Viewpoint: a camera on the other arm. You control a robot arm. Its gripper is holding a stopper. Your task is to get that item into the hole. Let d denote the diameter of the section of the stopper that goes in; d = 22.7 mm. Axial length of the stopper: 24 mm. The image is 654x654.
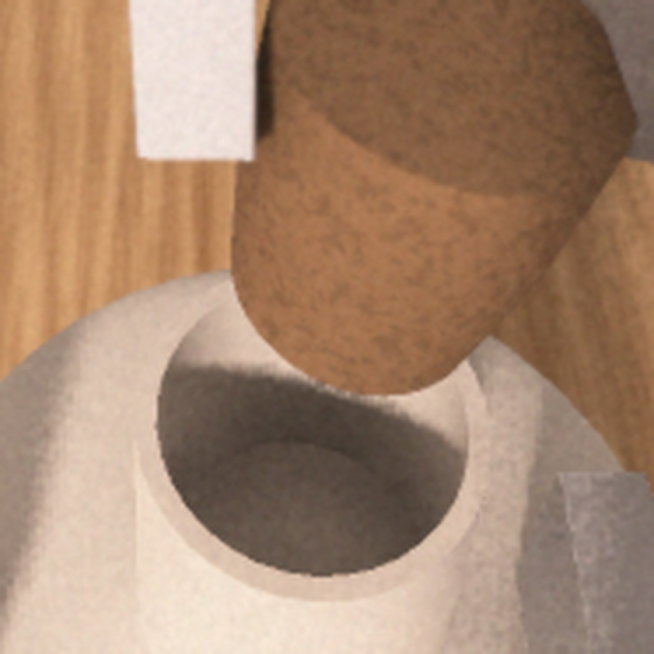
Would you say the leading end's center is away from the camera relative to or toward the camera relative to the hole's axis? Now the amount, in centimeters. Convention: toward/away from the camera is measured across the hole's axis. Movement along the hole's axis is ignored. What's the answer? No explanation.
0.48 cm away

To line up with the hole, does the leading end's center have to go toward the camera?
yes

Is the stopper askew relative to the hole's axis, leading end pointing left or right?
left

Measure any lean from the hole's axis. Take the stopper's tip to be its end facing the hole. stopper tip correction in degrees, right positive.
10

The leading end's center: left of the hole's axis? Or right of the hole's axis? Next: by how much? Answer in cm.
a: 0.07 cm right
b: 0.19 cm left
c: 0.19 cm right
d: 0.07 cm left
c
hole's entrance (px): [311, 414]
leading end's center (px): [354, 277]
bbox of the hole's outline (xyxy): [157, 283, 468, 575]
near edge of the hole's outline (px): [290, 572]
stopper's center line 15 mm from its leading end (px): [413, 139]

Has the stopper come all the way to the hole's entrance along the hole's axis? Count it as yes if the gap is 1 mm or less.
no
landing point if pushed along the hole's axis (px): [343, 363]
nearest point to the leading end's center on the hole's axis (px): [321, 329]
